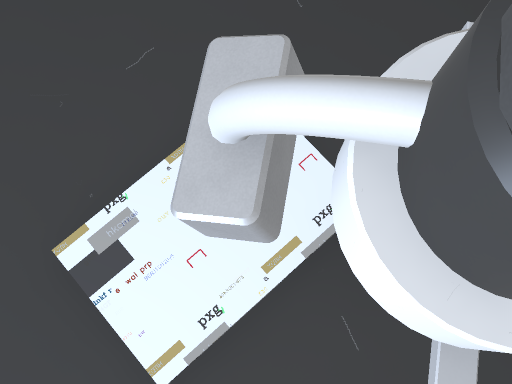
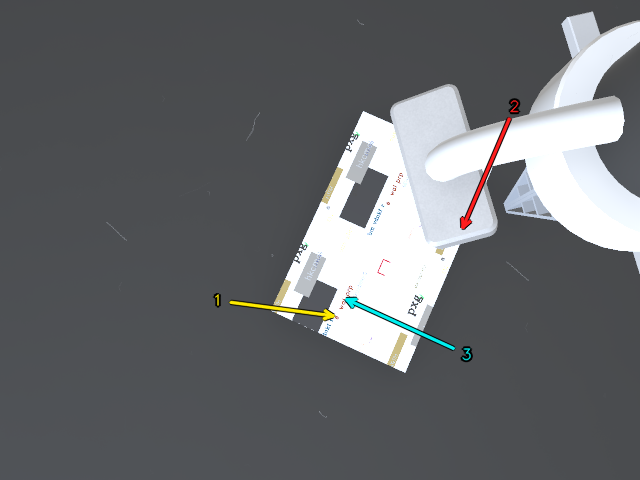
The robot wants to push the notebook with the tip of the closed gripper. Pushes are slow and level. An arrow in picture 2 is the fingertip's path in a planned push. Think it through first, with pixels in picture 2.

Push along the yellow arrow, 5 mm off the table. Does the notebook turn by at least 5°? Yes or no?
Center of mass: (382, 239)
Path: (231, 302) to (332, 315)
Looking along the push, its line passes 49 mm right of the center of mass.
Pushing on the right turns it counterclockwise.
Answer: Yes
